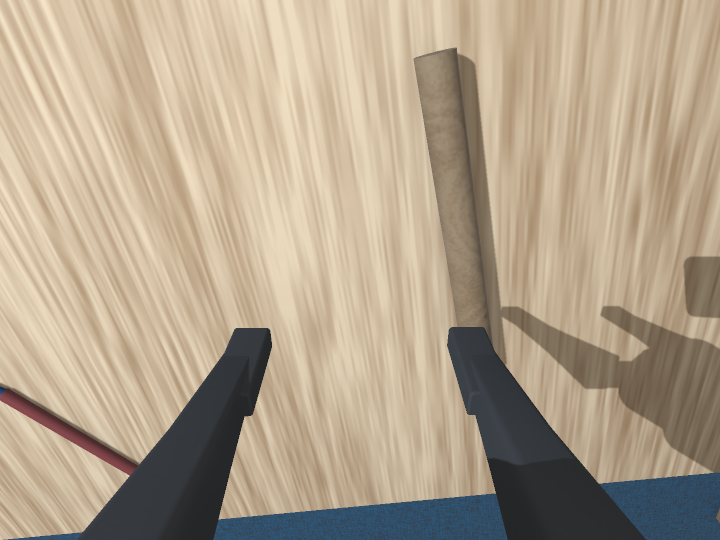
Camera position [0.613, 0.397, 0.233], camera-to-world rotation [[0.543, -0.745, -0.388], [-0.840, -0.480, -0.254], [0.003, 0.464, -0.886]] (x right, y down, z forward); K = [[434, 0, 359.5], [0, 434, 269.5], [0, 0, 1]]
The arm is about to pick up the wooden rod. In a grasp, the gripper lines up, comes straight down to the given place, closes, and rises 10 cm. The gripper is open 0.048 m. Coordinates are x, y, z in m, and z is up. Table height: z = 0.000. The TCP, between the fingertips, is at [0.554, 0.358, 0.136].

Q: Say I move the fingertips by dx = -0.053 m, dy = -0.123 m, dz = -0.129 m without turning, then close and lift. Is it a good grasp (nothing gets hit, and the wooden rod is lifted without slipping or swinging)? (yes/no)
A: yes
